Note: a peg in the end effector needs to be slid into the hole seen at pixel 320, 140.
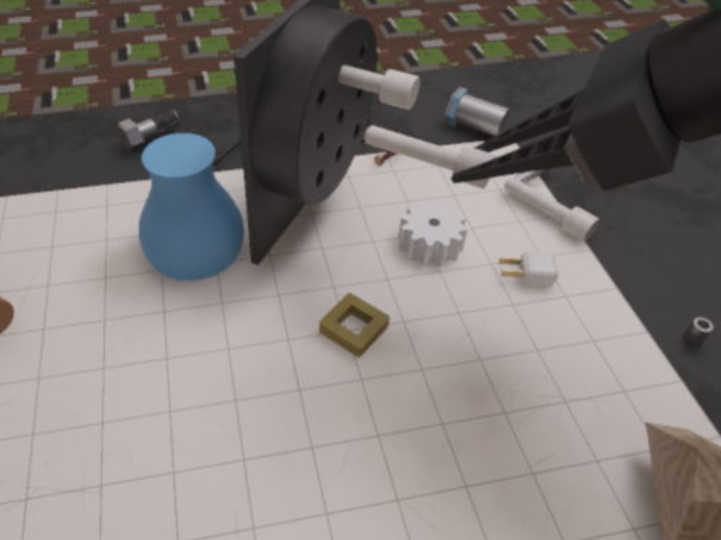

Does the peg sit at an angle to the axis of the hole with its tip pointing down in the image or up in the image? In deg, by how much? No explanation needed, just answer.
Up, 1.1°
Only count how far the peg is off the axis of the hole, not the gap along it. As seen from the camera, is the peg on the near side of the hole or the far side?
near
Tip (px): (366, 133)
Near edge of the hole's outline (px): (317, 139)
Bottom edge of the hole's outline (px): (318, 149)
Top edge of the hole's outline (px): (323, 131)
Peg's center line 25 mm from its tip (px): (403, 145)
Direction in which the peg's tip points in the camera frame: [-0.88, -0.35, 0.32]
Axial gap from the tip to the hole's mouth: 32 mm
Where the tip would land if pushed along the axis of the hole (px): (320, 120)
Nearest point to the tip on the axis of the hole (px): (365, 154)
